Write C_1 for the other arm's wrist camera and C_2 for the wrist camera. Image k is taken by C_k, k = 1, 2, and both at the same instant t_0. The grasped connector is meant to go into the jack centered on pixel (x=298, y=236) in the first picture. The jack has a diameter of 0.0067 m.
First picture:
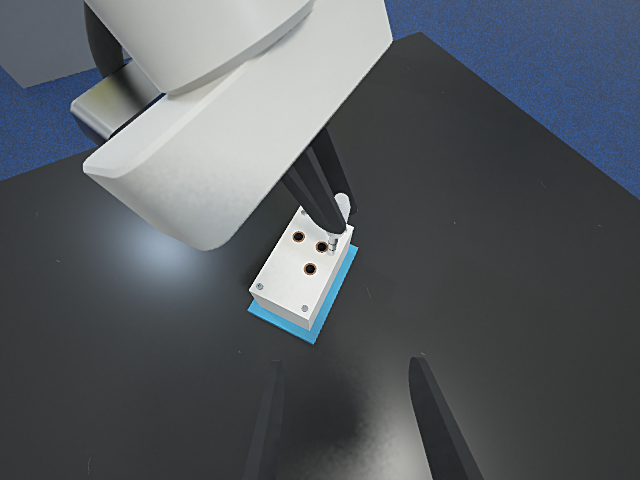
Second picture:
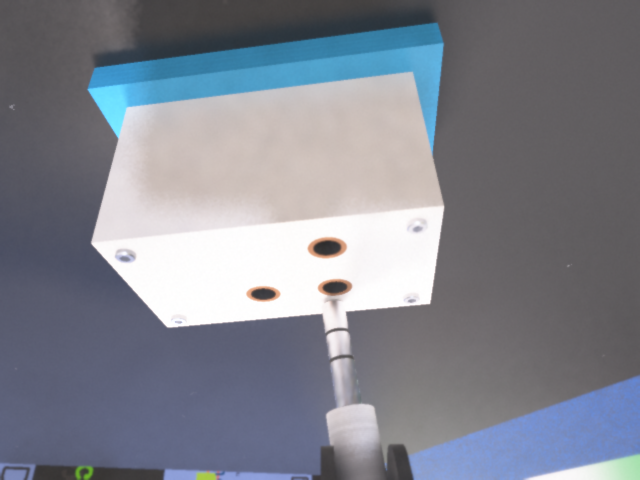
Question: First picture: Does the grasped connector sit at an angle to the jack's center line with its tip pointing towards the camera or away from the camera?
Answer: towards
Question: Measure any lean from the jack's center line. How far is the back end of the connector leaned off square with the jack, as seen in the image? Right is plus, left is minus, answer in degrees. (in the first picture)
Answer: 3°
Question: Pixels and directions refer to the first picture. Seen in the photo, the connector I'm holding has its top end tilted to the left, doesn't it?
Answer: No
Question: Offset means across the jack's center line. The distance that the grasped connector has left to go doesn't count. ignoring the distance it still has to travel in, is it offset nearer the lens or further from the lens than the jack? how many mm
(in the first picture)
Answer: nearer the lens, 13.4 mm
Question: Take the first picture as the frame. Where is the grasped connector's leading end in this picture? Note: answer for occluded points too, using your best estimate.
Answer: (330, 252)
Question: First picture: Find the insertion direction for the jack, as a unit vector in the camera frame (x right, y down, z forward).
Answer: [-0.02, 0.45, 0.89]
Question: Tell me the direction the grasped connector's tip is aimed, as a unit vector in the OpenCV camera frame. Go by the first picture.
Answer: [-0.07, 0.52, 0.85]
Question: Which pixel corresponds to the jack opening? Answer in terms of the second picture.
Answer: (327, 248)
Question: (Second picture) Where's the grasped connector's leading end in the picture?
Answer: (332, 302)
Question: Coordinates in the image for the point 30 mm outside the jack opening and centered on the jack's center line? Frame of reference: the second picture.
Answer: (334, 374)
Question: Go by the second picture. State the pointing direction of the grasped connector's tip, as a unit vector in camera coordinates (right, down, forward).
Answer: [-0.13, -0.82, 0.56]
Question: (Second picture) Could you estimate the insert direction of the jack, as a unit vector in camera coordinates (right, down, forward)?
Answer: [-0.04, -0.83, 0.56]
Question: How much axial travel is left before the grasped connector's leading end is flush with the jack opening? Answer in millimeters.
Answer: 0.3 mm
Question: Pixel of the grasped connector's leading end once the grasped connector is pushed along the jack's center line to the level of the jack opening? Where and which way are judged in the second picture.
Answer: (332, 301)
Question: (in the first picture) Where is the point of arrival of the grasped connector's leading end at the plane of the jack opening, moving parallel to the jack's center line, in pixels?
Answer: (330, 253)
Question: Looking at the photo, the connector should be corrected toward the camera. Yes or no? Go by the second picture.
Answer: Yes
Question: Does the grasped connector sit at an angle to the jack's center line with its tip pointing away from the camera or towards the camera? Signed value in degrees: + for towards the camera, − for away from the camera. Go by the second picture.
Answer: 0
